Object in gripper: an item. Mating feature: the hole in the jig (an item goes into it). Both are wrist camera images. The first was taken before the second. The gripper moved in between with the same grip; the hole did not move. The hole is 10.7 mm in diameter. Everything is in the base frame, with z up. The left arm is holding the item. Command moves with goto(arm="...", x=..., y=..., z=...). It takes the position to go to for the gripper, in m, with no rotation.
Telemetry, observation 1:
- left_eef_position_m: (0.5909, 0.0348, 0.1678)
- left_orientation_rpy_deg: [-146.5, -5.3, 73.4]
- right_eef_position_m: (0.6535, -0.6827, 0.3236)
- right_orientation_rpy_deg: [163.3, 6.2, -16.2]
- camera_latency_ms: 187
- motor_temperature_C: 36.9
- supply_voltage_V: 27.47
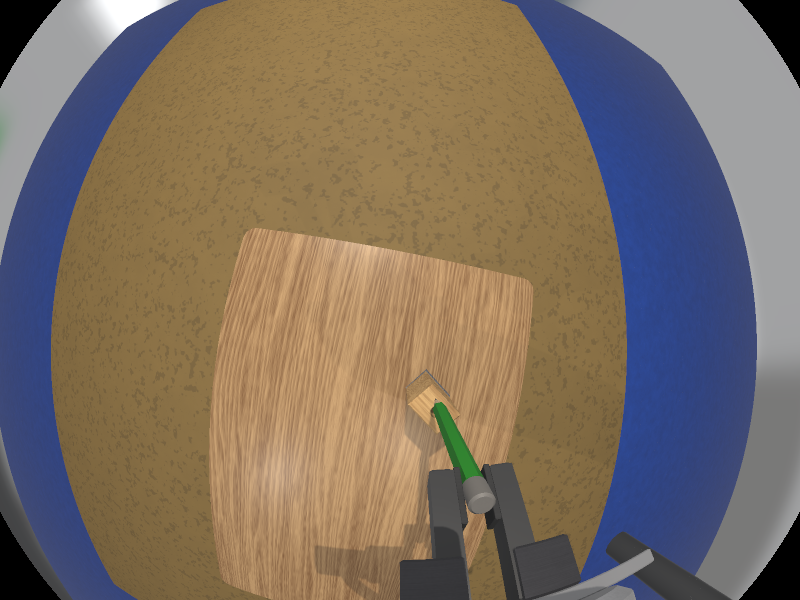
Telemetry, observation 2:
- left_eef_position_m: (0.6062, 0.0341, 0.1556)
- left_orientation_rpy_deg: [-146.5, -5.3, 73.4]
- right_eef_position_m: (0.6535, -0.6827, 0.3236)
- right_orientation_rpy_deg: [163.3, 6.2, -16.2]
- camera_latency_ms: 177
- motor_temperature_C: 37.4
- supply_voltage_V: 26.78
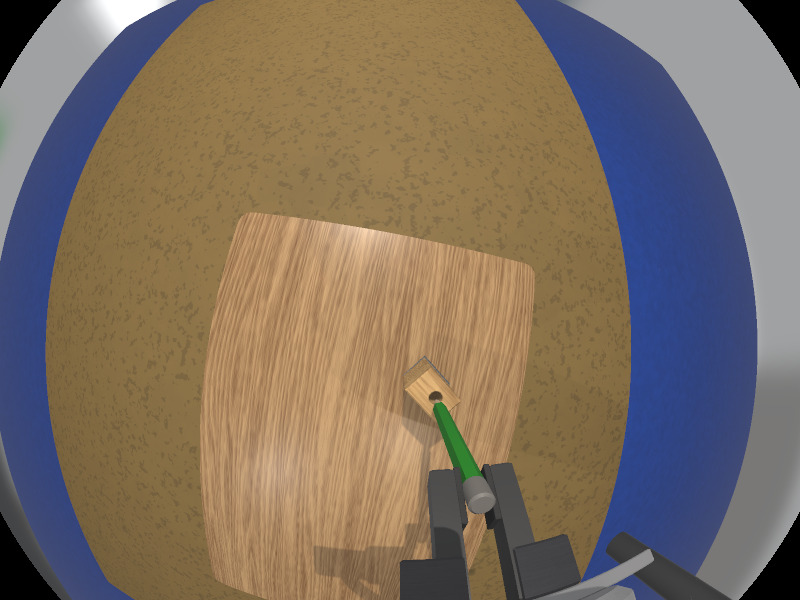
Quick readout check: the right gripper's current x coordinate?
0.6535
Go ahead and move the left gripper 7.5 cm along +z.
goto(arm="left", x=0.6062, y=0.0341, z=0.2306)
